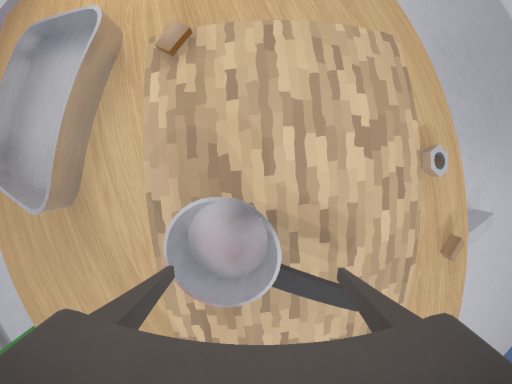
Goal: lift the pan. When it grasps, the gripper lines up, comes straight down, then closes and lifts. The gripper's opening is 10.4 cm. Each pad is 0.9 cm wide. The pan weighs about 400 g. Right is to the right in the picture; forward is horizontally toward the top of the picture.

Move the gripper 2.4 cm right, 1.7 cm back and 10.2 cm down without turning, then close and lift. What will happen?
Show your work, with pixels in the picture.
Open fingertips: (230, 246) and (325, 246)
Their height above the table: 2.0 cm
Way in: clear.
The fingers overlap it by 3.4 cm from their tips.
Width at the pads: 0.8 cm
Once gripped, the pads press on it about 5° from head-on.
Weight: about 400 g
Center of mass: (232, 249), 4.5 cm horizontally from the middle of where it's gripped
The pads can hold that.
Answer: It's held firmly, and lifts cleanly.
